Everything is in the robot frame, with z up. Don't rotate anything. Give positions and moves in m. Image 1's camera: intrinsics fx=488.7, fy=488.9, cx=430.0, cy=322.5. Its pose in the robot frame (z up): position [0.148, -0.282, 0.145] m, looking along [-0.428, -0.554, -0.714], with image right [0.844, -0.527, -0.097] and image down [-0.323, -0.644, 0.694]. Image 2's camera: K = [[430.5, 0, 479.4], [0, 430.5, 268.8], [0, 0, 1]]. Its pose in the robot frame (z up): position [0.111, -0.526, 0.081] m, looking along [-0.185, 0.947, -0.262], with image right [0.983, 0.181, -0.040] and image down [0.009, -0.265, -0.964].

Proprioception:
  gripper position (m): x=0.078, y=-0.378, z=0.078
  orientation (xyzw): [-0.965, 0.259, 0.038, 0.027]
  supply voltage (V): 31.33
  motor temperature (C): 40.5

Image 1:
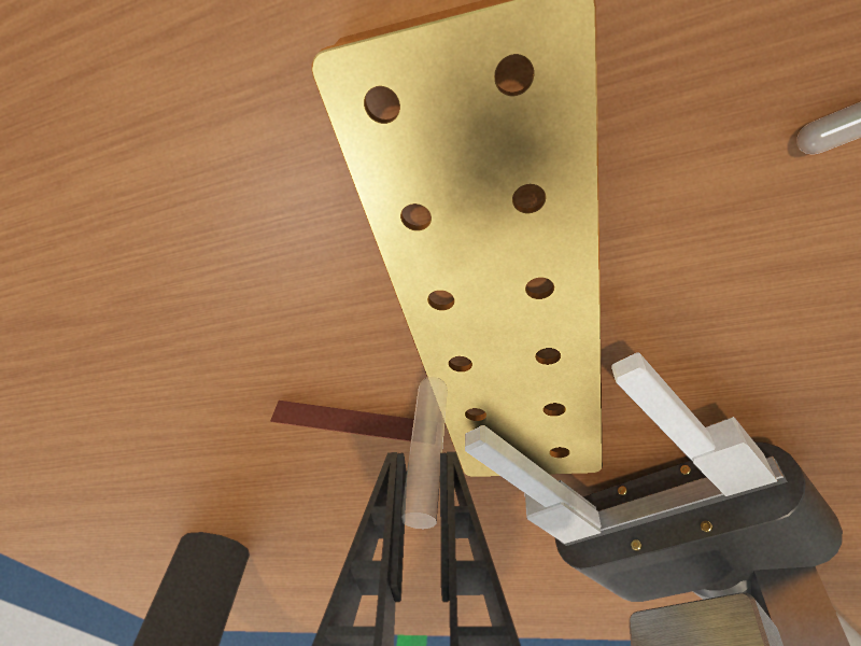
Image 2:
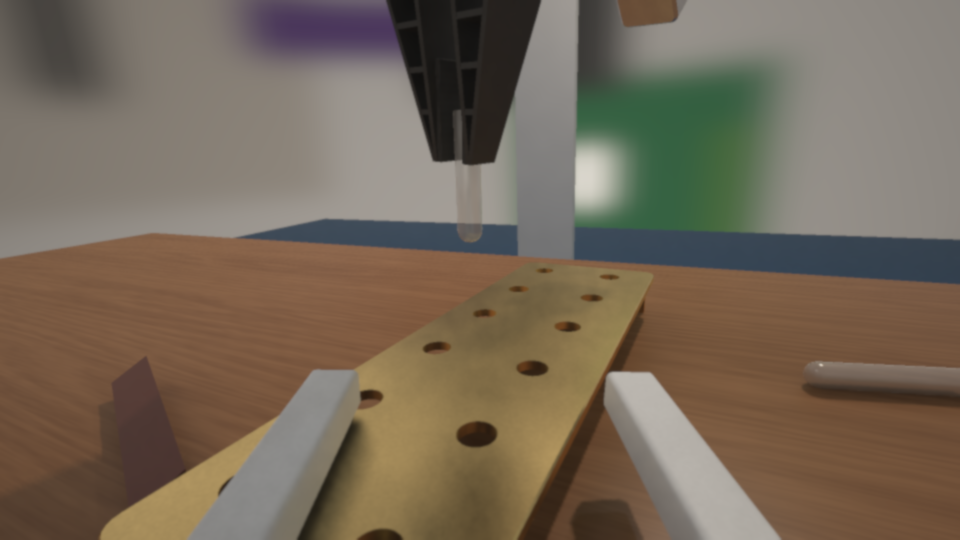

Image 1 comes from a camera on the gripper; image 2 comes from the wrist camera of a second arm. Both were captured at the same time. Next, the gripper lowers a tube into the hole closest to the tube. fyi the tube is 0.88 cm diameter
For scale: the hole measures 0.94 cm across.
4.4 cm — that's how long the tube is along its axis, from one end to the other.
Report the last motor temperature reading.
40.5 C
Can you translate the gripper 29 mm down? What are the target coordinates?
x=0.078, y=-0.378, z=0.049
